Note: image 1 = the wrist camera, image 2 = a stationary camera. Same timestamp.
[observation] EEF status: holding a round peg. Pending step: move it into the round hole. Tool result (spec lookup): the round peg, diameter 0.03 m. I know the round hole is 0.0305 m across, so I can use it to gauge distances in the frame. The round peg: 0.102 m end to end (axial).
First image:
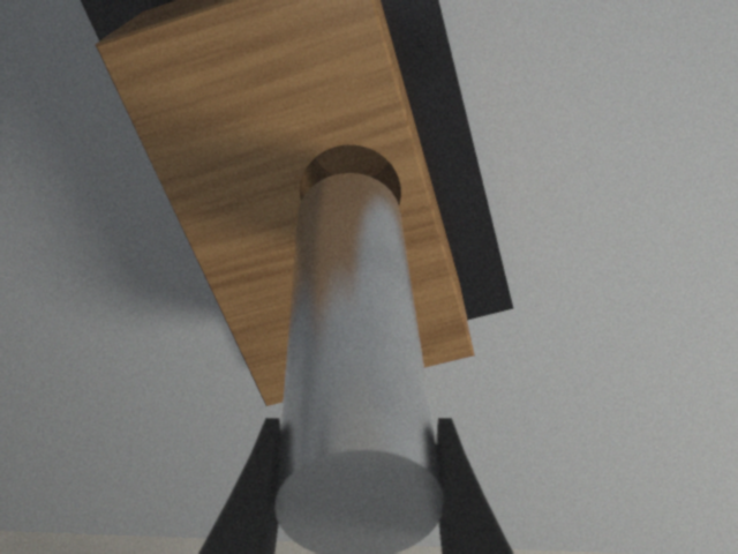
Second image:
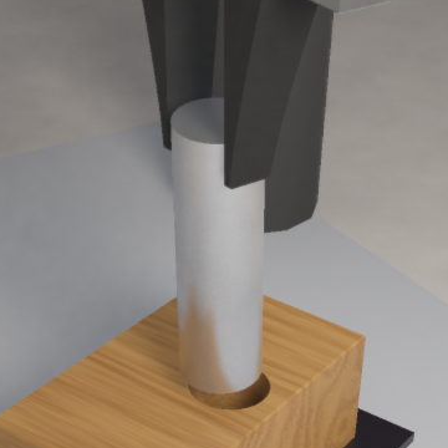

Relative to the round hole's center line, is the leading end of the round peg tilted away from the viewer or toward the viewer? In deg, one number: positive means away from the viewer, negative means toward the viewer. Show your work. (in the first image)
Leading end at [349, 219]
50 mm back along its center line: [353, 326]
If it were straight, that would be at [344, 311]
The difference has a component of 15.6 px away from the viewer
At about 3.61 px/mm, that's 15.6 / 3.61 = 4.3 mm
Its back end leans asin(4.3 / 50) = 5° that way, so its leading end points toward the viewer
=> -5

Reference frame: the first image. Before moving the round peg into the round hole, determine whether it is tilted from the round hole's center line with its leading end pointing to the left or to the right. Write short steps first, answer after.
Leading end at [349, 219]
50 mm back along its center line: [353, 326]
If it were straight, that would be at [344, 311]
The difference has a component of 10.0 px to the right
At about 4.29 px/mm, that's 10.0 / 4.29 = 2.3 mm
Its back end leans asin(2.3 / 50) = 3° that way, so its leading end points to the left
=> left

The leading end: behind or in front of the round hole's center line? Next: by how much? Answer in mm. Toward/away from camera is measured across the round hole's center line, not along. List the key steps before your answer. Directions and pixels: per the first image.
The first image: leading end at [349, 219], round hole at [350, 193]
The second image: leading end at [220, 366], round hole at [229, 385]
Let g be the gap along the axis, d the offset away from the first image's camera, and s the offset to the right in the first image
s ≈ 0.0 mm
In the first image it looks 7.6 mm out along the axis: 0.39 g + 0.92 d = 7.6
In the second image it looks 6.5 mm out along the axis: 0.81 g - 0.34 d - 0.47 s = 6.5
Solving: g = 9.8 mm, d = 4.1 mm
=> 4.1 mm behind
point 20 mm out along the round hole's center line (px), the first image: [348, 221]
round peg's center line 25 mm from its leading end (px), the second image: [220, 312]
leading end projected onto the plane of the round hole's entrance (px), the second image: [220, 388]
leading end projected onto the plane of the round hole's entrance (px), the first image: [349, 206]
